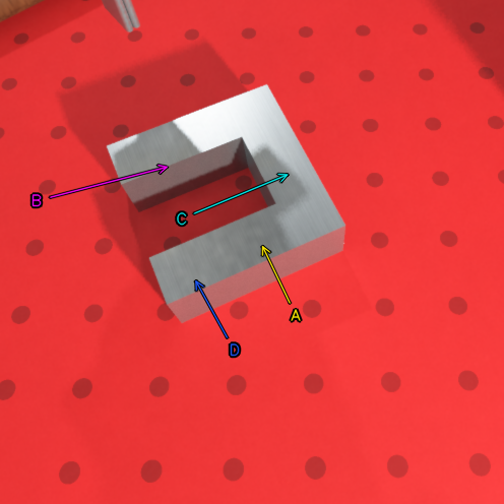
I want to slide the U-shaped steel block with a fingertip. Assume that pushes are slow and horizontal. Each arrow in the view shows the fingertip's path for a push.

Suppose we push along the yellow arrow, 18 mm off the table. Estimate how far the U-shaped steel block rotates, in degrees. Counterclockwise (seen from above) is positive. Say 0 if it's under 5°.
0

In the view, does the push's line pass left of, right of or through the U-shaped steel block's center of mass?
Through it

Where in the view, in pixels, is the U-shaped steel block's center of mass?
(237, 194)

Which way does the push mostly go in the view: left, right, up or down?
up

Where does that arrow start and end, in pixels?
From (289, 303) to (262, 246)
